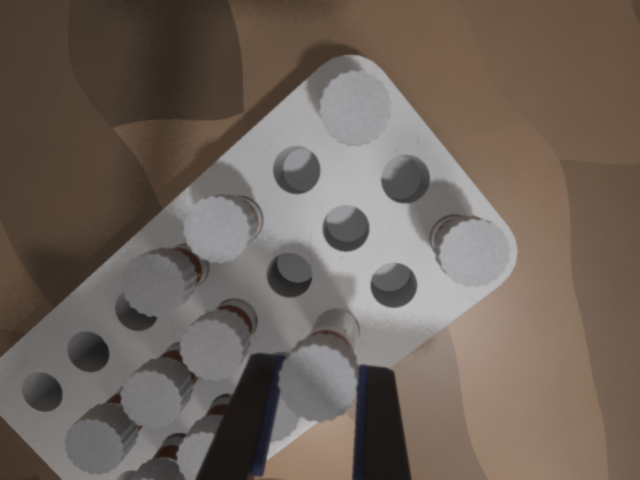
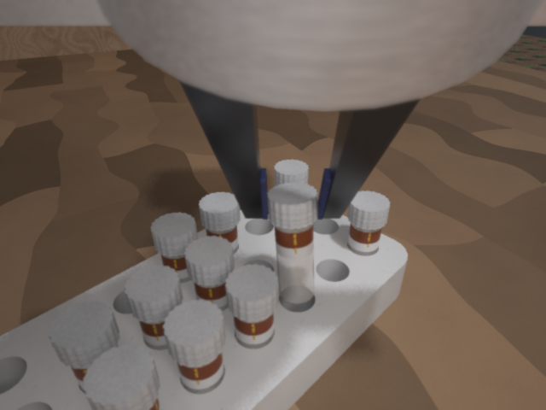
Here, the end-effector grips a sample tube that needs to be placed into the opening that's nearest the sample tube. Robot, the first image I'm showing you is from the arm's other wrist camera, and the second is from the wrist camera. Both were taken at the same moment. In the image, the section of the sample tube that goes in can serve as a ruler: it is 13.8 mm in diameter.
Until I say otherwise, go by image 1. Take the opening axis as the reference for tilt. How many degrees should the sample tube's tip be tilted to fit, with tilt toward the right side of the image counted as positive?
-3.5°
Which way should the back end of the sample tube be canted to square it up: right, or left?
It should be canted right.
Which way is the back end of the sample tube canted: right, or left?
It's canted left.
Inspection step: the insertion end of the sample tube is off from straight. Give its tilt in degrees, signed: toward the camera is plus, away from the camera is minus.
-4.7°
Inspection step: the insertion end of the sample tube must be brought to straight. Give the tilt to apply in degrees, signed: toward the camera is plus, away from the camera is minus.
4.7°
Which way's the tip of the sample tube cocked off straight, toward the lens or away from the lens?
Away
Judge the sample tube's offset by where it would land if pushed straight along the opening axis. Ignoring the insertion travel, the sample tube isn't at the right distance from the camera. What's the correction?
Move it farther from the camera.
